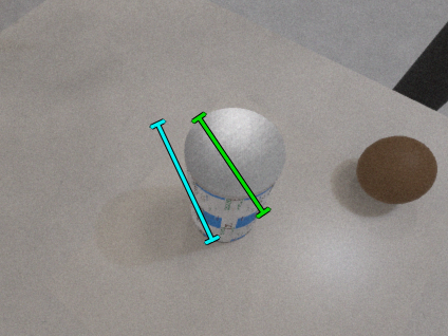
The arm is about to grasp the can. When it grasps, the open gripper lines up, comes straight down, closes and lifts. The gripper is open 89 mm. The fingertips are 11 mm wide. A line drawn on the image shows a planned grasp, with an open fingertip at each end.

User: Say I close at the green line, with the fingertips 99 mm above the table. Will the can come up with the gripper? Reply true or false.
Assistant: true
